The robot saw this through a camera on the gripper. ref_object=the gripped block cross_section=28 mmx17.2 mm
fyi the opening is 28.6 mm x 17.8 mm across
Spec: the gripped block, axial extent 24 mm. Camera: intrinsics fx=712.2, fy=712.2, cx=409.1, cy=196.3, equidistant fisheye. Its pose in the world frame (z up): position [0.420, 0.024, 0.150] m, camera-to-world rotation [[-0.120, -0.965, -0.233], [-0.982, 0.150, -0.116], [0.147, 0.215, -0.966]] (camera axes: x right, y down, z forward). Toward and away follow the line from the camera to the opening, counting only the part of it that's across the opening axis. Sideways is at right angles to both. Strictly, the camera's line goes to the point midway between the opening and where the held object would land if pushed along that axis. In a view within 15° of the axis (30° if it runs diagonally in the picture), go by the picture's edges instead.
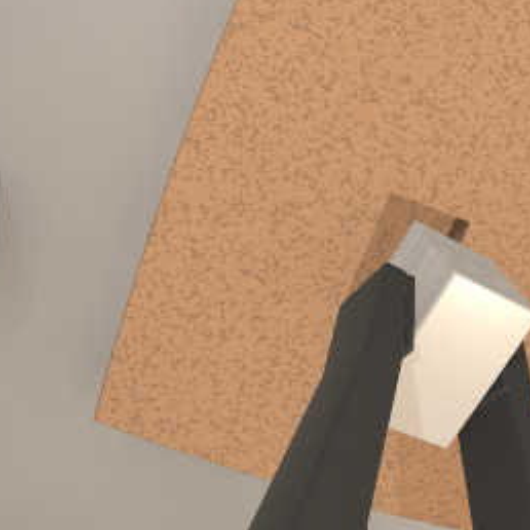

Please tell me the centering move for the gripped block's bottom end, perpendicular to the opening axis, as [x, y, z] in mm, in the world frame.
[1.1, -0.5, 0.0]
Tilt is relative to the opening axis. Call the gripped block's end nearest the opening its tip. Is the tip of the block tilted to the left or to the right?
The tip is tilted to the left.
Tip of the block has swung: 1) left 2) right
1
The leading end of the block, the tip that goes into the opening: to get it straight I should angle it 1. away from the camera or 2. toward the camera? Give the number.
1
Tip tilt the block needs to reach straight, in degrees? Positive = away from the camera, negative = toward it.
+7°
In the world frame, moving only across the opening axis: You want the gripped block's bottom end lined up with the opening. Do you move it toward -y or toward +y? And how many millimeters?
0.5 mm -y
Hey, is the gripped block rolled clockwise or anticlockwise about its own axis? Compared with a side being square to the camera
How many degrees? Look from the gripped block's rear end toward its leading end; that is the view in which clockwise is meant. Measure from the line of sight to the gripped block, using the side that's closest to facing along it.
31° anticlockwise
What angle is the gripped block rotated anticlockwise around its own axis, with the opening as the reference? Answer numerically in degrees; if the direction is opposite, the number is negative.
-8
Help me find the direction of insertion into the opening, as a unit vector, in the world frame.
[0.00, 0.00, -1.00]
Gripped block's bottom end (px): [413, 302]
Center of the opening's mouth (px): [403, 270]
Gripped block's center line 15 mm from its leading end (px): [435, 340]
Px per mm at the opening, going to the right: 4.9
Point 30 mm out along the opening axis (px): [428, 326]
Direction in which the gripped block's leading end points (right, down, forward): [-0.24, -0.29, 0.92]
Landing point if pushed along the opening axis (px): [401, 275]
